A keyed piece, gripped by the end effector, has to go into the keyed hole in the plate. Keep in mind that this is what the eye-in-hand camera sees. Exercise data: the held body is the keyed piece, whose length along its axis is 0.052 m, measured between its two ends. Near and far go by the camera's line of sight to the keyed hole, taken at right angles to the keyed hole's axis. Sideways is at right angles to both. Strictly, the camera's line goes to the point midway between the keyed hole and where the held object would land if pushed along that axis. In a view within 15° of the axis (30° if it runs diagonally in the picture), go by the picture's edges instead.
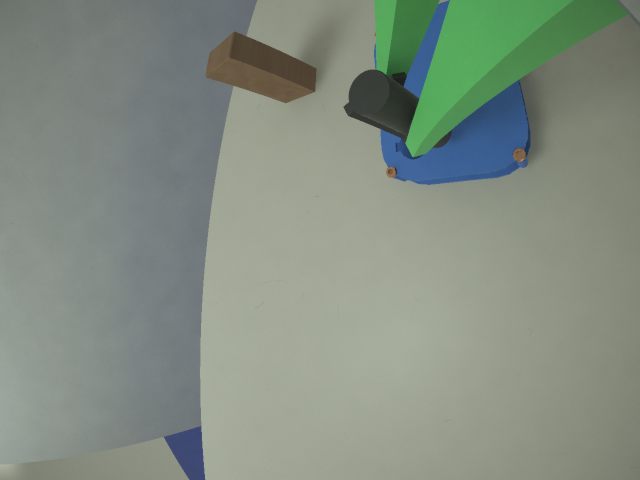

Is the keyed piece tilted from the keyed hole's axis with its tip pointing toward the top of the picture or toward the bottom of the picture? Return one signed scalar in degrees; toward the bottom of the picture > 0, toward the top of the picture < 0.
-2
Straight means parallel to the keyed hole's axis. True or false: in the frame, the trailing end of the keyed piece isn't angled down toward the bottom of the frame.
False
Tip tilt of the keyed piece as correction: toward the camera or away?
As correction, the tip should be tilted 4° toward the camera.
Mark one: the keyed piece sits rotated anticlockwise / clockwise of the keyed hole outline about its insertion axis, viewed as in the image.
anticlockwise
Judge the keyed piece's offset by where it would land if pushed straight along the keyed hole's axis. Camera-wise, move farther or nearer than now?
Farther
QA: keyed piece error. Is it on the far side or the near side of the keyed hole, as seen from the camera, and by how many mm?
Near side, 11.8 mm
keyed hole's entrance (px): (413, 143)
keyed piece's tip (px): (435, 132)
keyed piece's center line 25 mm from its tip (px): (410, 116)
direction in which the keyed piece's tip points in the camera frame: [0.67, -0.07, 0.74]
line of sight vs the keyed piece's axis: 25°
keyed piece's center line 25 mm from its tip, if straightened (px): (408, 112)
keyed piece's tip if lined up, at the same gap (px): (404, 138)
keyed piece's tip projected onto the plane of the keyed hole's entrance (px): (444, 138)
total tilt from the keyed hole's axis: 4°
